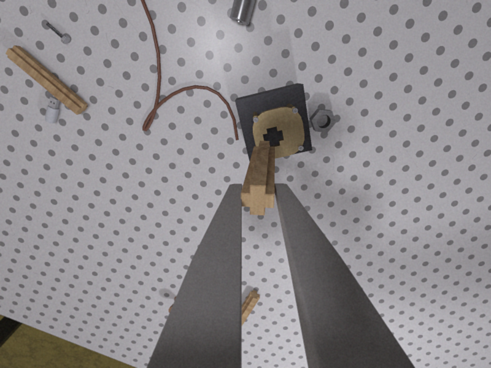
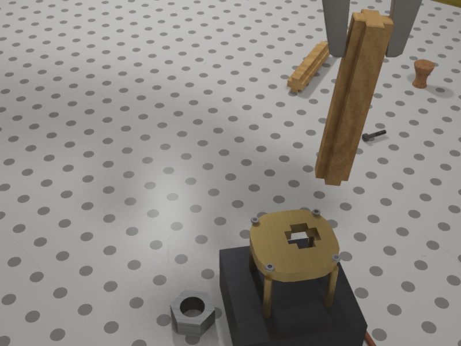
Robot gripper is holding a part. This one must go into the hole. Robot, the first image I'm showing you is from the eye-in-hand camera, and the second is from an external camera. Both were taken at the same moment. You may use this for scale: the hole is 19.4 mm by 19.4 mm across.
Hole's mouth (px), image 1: [273, 137]
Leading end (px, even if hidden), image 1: [264, 150]
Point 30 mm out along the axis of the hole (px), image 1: [276, 144]
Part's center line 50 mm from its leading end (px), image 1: [261, 172]
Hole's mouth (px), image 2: [302, 235]
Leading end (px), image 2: [330, 175]
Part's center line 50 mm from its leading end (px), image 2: [352, 95]
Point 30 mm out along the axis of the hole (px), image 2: [307, 197]
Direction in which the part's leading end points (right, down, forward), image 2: [-0.10, 0.77, 0.63]
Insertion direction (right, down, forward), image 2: [-0.01, 0.77, 0.64]
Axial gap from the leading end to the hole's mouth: 44.9 mm
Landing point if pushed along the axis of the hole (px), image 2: [321, 234]
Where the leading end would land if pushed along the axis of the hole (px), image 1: [262, 138]
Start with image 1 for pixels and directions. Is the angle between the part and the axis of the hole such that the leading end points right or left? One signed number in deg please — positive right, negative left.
+5
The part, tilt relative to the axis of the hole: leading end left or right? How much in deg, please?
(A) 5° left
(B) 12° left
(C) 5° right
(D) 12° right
C
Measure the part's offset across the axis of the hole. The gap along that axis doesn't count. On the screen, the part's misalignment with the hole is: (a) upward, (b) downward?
(b) downward
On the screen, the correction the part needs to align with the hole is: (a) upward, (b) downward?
(a) upward
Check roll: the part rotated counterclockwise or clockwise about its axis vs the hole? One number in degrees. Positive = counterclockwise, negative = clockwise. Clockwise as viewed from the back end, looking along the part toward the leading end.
-13
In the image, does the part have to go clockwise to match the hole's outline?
No.
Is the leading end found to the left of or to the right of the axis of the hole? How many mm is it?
Left, 11.1 mm
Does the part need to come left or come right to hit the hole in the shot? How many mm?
Right, 11.1 mm
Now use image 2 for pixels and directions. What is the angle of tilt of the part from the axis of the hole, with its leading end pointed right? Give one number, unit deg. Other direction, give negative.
-5
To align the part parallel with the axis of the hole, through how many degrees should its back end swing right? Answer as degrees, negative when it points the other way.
-5
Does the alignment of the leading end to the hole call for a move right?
No
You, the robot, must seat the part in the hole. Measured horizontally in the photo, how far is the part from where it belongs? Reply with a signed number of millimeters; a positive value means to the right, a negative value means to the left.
+10.7 mm
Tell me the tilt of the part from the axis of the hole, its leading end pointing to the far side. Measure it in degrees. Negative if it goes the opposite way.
-2
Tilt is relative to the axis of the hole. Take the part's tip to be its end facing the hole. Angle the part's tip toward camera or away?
away
